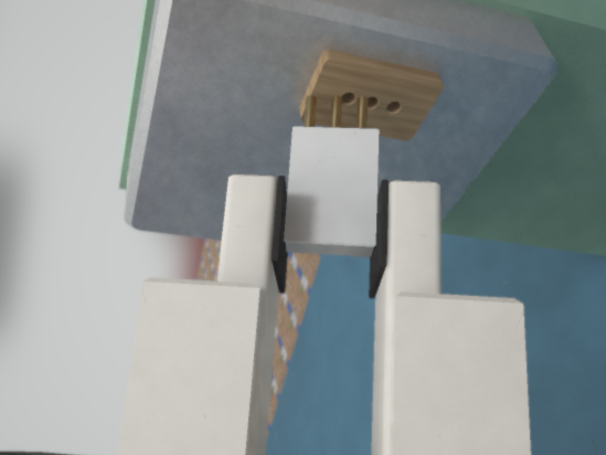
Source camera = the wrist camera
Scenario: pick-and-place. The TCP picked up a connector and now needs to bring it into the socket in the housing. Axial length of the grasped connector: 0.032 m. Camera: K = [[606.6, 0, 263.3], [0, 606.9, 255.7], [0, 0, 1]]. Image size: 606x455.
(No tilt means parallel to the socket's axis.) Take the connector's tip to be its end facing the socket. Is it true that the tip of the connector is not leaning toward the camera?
No
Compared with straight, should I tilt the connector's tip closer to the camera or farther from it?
Farther from the camera.
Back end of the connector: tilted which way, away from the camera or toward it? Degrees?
Away from the camera, 16°
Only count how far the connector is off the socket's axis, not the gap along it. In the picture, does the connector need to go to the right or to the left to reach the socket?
It needs to go to the right.
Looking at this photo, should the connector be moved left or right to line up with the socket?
It should be moved right.
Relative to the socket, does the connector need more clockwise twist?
Yes.
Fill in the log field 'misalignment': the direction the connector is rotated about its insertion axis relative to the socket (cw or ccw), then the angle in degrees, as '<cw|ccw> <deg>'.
ccw 21
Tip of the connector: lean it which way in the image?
Left
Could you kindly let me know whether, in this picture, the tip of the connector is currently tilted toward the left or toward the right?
The tip is tilted toward the right.
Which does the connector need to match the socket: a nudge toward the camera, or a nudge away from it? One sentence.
It needs a nudge away from the camera.
